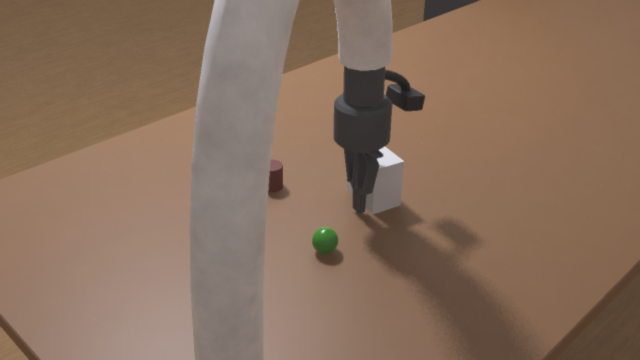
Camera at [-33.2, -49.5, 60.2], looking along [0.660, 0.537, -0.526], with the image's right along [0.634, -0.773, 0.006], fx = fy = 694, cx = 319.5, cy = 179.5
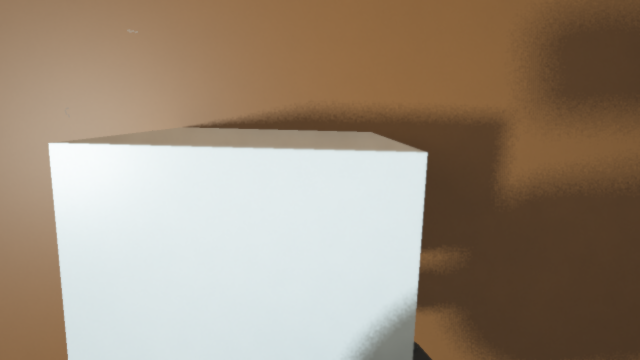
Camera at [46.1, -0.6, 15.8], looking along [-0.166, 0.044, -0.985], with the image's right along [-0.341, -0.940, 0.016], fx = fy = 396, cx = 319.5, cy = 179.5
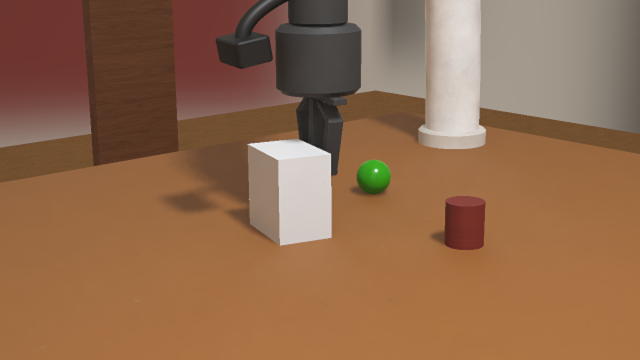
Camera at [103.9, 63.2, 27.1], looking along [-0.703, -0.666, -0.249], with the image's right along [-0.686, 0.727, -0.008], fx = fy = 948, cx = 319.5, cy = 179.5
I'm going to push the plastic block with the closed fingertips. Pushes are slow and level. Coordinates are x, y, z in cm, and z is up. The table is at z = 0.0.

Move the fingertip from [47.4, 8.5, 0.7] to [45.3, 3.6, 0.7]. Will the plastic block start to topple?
No.
